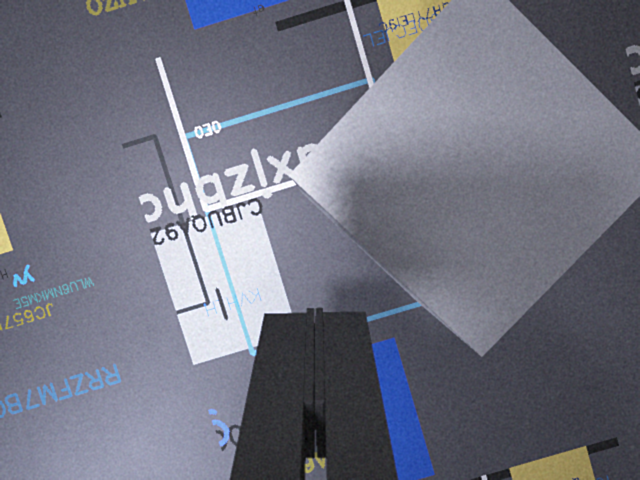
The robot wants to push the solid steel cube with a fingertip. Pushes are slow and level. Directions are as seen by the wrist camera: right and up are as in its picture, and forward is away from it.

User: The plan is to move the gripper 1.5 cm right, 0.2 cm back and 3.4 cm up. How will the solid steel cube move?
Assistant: It slides, and turns clockwise by about 20° (seen from above).
